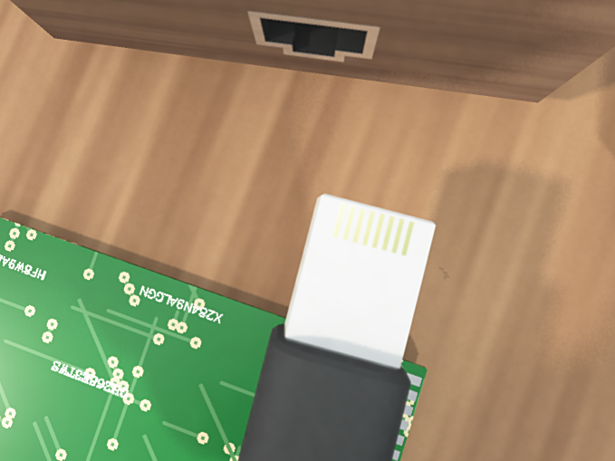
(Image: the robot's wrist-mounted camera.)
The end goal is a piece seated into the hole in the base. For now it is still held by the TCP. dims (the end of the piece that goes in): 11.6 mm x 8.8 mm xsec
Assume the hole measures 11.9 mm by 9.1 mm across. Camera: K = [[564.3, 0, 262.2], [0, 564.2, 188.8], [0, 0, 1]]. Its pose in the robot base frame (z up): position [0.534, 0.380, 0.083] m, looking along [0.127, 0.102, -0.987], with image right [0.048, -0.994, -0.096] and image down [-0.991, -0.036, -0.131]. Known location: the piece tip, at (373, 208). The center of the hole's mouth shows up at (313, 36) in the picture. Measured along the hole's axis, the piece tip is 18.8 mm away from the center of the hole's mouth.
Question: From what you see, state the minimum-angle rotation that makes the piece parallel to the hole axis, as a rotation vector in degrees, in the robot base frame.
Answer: [0, 3, 5]
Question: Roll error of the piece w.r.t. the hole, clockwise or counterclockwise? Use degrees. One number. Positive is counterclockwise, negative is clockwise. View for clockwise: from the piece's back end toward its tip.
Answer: -5
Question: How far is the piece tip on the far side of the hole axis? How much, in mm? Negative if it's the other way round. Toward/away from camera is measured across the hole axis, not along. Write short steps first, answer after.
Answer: Tip at (373, 208), hole at (313, 36)
Gap along the axis ≈ 18.8 mm
Pushed straight in, it lands at (398, 39)
Its miss has a component of 7.6 px to the near side
Scale that way ≈ 3.58 px/mm
Offset = 7.6 / 3.58 = 2.1 mm
=> -2.1
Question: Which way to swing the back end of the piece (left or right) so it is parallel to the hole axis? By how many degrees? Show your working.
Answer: Tip at (373, 208)
20 mm back along its center line: (326, 394)
If it were straight, that would be at (344, 402)
The difference has a component of 18.5 px left
At about 9.9 px/mm, that's 18.5 / 9.9 = 1.9 mm
Its back end leans asin(1.9 / 20) = 5° that way, so its tip points right
=> 5° right
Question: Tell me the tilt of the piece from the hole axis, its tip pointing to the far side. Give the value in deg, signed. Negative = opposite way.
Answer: -3
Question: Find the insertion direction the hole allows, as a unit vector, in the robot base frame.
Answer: [0.99, -0.12, 0.00]
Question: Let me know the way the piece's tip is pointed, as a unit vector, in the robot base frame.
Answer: [0.98, -0.21, 0.06]
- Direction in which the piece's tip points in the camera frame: [0.25, -0.97, 0.04]
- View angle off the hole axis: 68°
